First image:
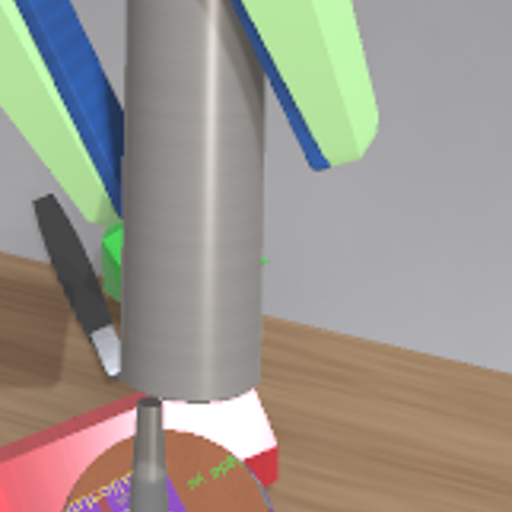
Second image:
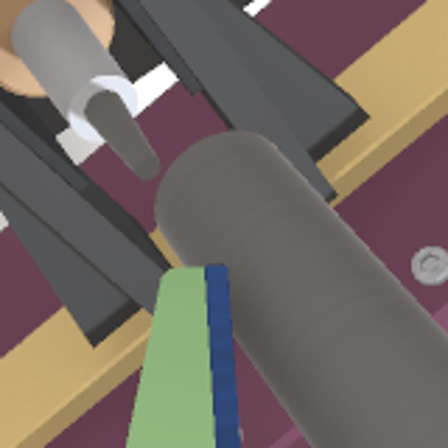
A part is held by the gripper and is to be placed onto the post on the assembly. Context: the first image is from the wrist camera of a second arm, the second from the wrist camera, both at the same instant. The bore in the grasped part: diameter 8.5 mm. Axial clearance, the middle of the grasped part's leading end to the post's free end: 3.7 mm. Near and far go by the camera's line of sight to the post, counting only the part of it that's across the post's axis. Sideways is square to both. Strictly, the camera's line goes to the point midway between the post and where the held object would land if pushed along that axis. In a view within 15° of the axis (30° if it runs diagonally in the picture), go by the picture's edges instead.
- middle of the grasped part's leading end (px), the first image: (189, 376)
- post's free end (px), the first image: (150, 402)
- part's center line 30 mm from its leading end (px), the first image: (196, 13)
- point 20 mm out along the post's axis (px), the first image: (154, 167)
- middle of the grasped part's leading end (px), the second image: (219, 192)
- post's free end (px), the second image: (148, 169)
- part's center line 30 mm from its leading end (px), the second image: (412, 432)
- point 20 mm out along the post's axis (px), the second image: (254, 311)
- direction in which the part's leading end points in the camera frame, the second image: [-0.39, -0.58, 0.72]
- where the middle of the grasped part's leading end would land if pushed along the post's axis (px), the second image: (201, 169)
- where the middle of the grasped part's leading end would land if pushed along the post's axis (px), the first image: (189, 421)
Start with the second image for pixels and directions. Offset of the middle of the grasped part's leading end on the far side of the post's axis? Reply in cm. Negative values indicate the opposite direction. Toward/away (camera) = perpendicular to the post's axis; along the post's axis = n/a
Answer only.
+0.35
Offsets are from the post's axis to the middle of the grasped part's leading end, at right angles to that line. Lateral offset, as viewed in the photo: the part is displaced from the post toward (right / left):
Right
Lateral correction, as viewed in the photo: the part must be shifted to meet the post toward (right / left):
Left
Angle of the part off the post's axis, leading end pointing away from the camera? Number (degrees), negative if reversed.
0.0
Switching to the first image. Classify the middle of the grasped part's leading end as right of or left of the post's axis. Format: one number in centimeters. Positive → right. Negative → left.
+0.33
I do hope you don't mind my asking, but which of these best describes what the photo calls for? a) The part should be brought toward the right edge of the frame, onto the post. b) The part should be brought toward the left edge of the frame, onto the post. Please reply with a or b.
b
